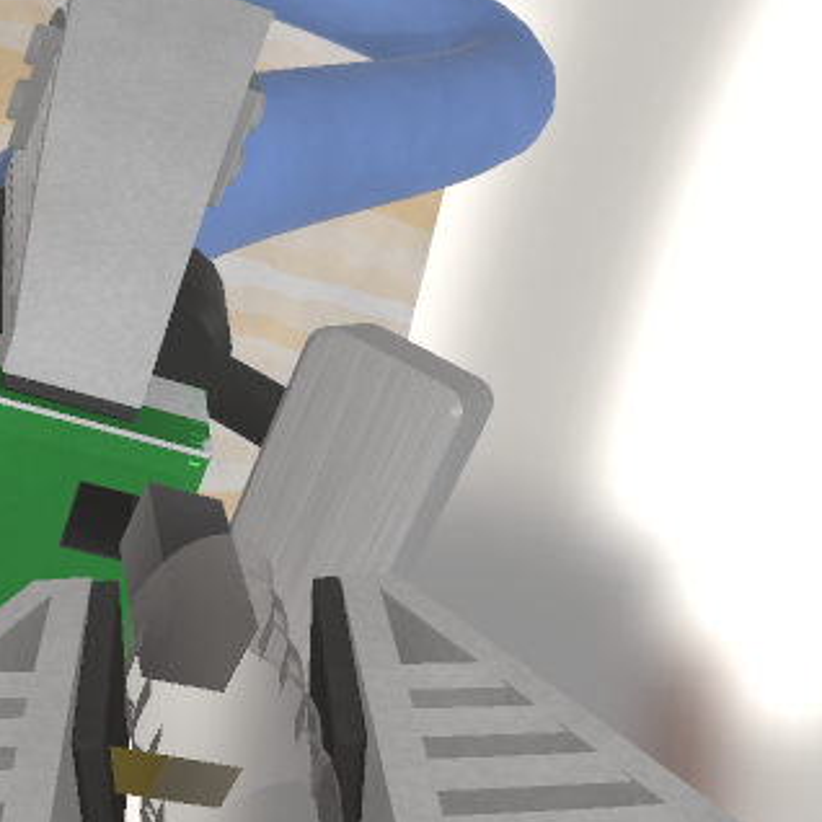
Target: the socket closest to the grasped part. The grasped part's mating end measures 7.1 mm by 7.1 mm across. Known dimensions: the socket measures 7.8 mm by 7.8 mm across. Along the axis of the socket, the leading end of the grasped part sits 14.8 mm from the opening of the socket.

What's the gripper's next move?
Tilt the grasped part's back end 6° left and 4° toward the camera, pivoting on its tip. Twist it 4° counterclockwise, as seen from its back end. Shift the grasped part 0.0060 m left and 0.0094 m away from the camera. Then guide it straight in.
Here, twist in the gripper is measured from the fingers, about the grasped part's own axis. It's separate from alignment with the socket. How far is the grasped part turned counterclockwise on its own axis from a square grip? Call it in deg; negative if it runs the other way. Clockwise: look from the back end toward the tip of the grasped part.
-24
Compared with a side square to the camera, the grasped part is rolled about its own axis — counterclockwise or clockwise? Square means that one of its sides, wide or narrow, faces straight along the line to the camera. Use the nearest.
Clockwise
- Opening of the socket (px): (107, 523)
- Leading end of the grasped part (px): (169, 520)
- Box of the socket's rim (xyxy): [61, 482, 154, 562]
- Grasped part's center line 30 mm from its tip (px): (226, 768)
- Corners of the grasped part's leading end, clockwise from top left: (147, 479), (221, 498), (191, 560), (119, 542)
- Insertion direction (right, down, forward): [-0.18, -0.60, 0.78]
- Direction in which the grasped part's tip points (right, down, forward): [-0.26, -0.65, 0.72]
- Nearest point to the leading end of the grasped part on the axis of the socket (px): (104, 608)
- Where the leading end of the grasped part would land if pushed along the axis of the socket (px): (166, 442)
